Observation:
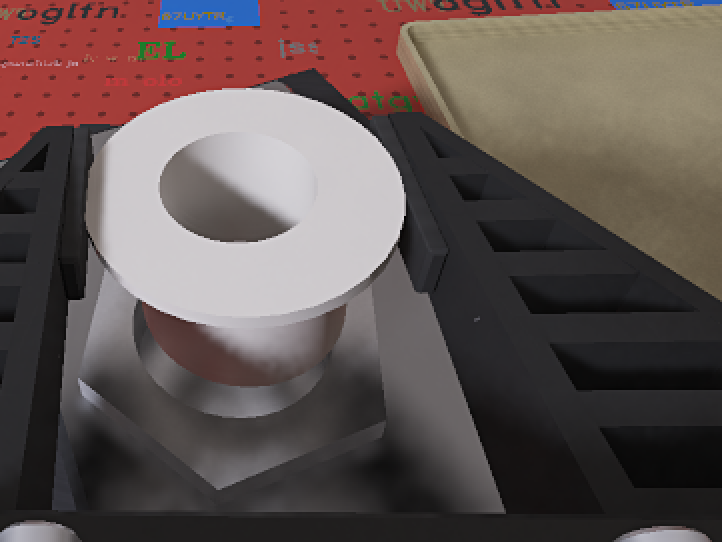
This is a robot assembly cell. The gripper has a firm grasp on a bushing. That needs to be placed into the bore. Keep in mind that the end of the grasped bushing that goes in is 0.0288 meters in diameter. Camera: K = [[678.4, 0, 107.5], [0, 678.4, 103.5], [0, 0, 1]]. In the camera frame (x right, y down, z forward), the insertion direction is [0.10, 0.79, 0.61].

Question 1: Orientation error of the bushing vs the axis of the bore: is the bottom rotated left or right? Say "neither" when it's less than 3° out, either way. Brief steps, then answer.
Bottom at (241, 293)
20 mm back along its center line: (236, 196)
If it were straight, that would be at (243, 196)
The difference has a component of 6.8 px left
At about 8.04 px/mm, that's 6.8 / 8.04 = 0.8 mm
Its top leans asin(0.8 / 20) = 2° that way, so its bottom points right
Final answer: neither

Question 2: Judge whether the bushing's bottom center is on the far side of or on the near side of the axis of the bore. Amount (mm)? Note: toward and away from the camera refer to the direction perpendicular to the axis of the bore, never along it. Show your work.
Bottom at (241, 293), bore at (230, 322)
Gap along the axis ≈ 7.5 mm
Pushed straight in, it lands at (240, 323)
Its miss has a component of 1.0 px to the near side
Scale that way ≈ 5.71 px/mm
Offset = 1.0 / 5.71 = 0.2 mm
Final answer: 0.2 mm to the near side
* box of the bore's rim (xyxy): [132, 245, 332, 417]
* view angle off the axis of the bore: 34°
